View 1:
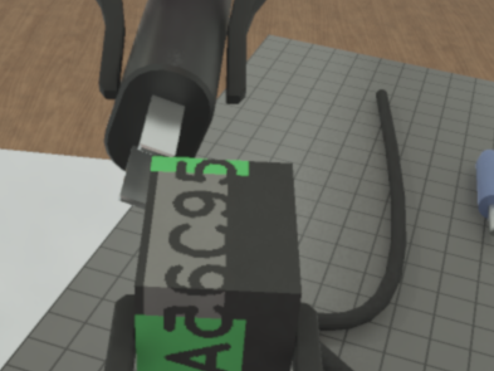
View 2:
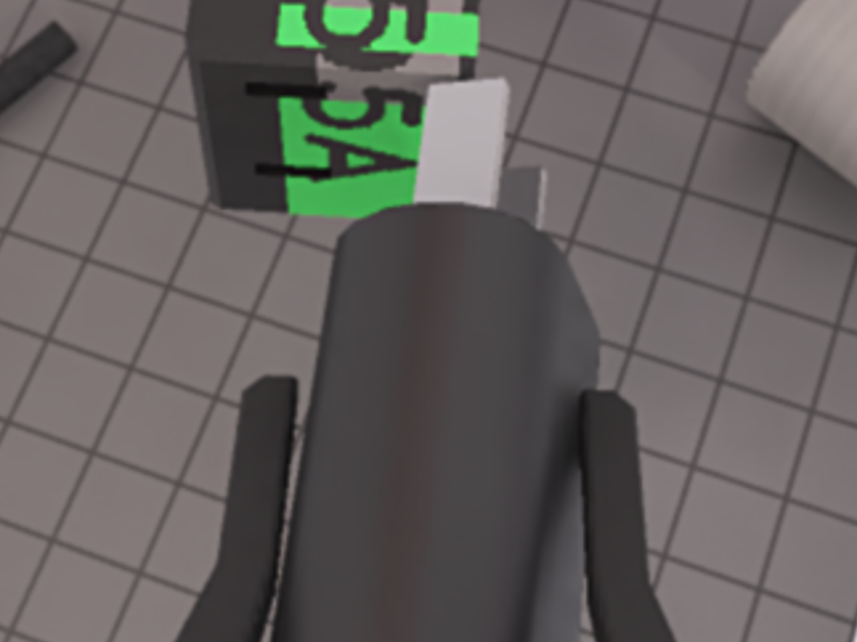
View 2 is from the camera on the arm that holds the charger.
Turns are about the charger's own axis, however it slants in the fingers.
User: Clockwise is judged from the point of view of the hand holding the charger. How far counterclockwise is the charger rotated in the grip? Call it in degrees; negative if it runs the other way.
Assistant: 18
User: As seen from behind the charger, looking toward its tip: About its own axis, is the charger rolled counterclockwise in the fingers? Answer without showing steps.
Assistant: yes
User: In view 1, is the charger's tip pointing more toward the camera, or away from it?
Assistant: toward
